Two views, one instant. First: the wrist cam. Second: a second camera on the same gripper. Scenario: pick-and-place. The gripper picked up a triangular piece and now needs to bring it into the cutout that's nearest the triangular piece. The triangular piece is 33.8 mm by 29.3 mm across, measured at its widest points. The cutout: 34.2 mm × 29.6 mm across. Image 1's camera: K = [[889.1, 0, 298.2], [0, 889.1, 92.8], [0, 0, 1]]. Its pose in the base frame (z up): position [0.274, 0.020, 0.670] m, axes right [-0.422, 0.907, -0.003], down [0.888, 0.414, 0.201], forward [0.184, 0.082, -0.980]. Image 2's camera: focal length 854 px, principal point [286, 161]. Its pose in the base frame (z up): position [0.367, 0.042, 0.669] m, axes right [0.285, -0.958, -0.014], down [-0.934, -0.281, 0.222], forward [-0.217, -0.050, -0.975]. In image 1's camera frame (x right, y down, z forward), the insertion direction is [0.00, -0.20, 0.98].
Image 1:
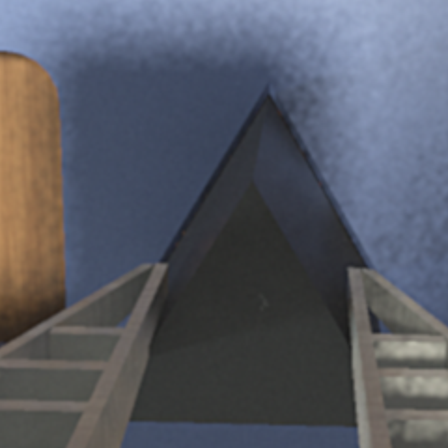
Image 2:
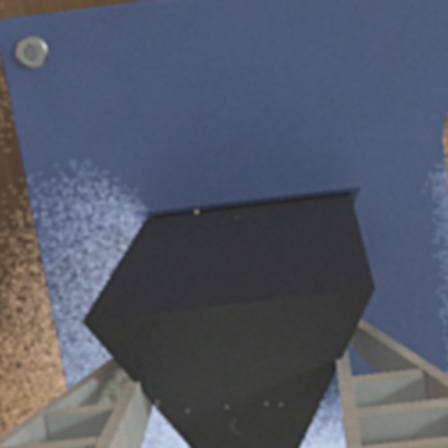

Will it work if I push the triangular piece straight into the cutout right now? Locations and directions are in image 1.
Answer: Yes. It's lined up and straight, so slide it straight in.
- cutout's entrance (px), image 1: [267, 215]
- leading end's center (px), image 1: [267, 215]
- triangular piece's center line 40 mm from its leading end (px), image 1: [251, 336]
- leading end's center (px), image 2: [255, 263]
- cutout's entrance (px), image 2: [255, 263]
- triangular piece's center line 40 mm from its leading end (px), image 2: [240, 374]
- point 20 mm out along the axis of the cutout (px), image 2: [248, 310]
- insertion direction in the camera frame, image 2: [0.01, -0.22, 0.97]
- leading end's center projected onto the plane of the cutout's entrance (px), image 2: [255, 263]
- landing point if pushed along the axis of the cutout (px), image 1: [267, 215]
